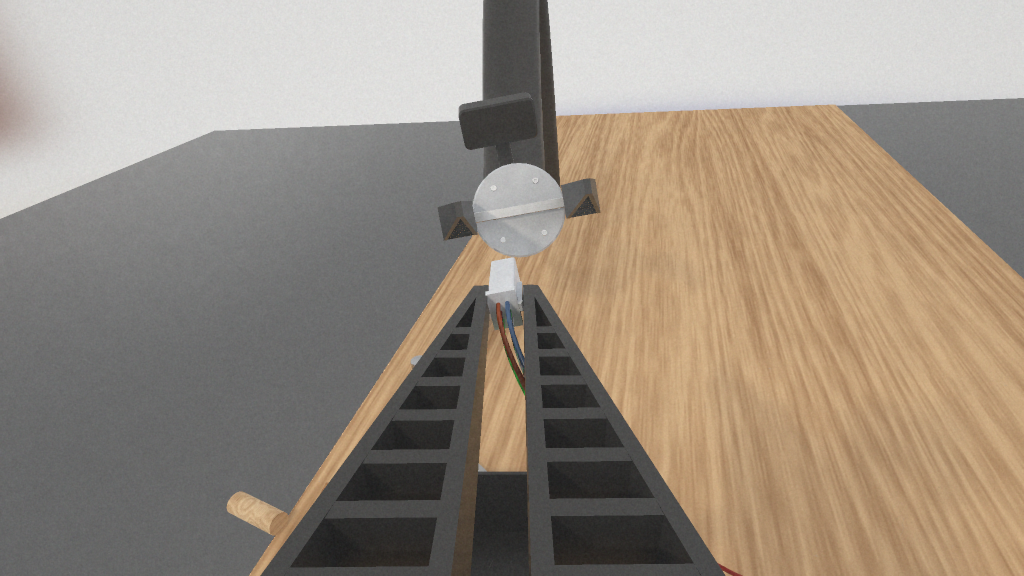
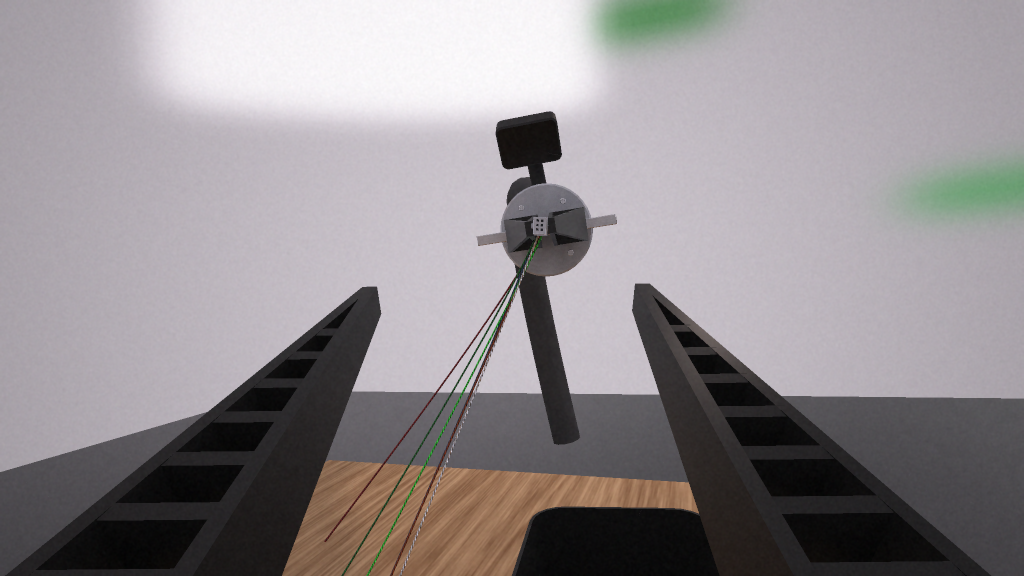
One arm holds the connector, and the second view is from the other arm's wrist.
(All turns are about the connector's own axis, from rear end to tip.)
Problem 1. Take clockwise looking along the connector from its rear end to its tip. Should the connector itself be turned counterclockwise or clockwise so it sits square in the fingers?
clockwise
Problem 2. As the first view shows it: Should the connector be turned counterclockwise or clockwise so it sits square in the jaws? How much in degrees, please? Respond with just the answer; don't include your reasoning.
11 deg clockwise
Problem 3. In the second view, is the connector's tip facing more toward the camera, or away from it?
toward
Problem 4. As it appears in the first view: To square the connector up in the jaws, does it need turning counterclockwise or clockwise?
clockwise
